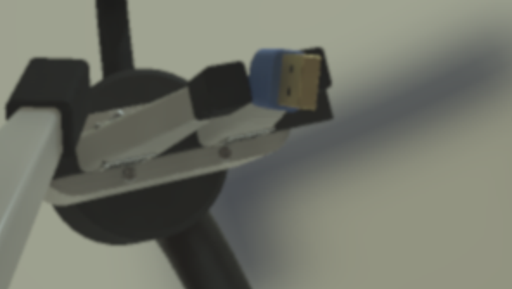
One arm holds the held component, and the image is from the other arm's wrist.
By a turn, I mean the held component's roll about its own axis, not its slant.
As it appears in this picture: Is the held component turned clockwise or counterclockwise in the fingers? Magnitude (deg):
Clockwise, 16 deg

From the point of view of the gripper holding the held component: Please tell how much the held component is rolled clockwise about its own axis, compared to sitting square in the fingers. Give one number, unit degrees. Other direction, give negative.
-16
